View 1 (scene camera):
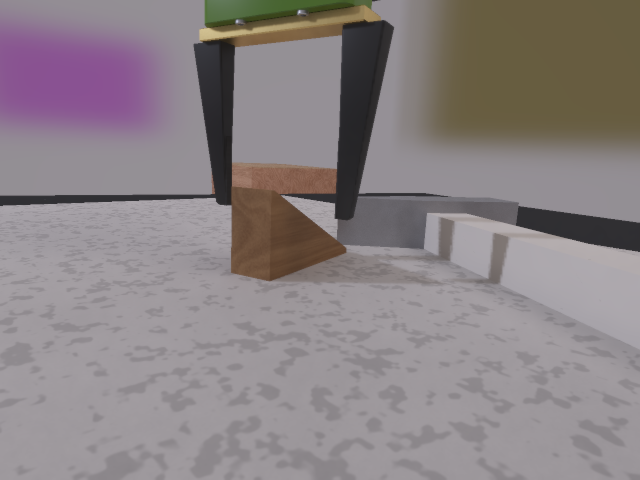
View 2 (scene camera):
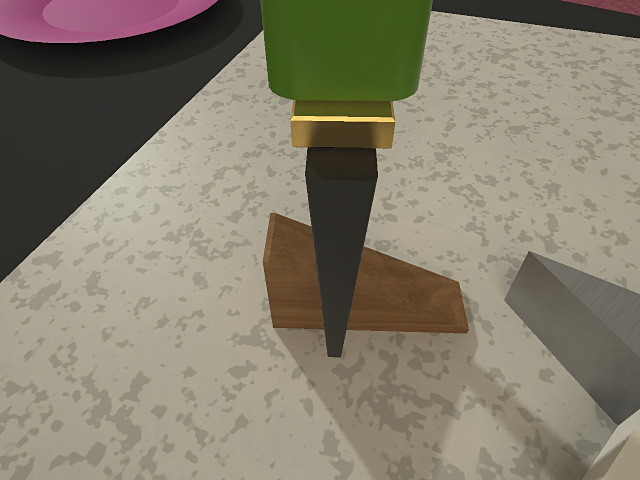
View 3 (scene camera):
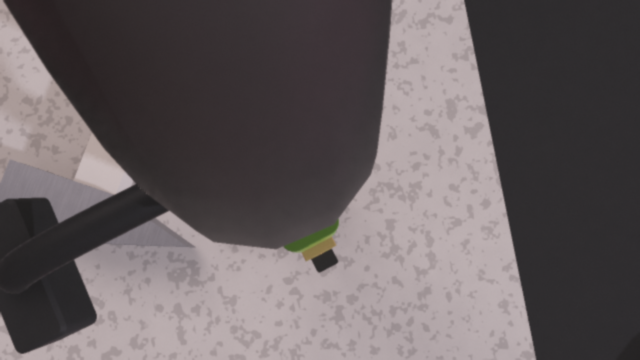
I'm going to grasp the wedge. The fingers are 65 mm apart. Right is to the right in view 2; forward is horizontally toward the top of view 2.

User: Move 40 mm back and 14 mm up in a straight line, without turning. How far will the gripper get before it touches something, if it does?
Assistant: All the way
